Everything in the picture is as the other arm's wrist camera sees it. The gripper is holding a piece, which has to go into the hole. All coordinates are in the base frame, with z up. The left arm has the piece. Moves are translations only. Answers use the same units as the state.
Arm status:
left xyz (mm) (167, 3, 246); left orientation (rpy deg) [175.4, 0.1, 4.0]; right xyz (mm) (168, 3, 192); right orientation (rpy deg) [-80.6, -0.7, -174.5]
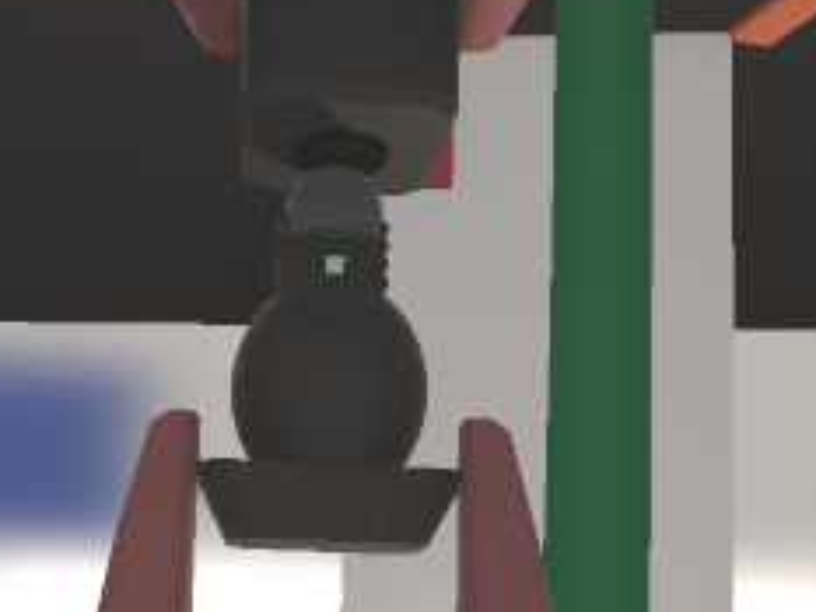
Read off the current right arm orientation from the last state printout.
[-80.6, -0.7, -174.5]
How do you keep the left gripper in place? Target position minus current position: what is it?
(0, 0, 0)
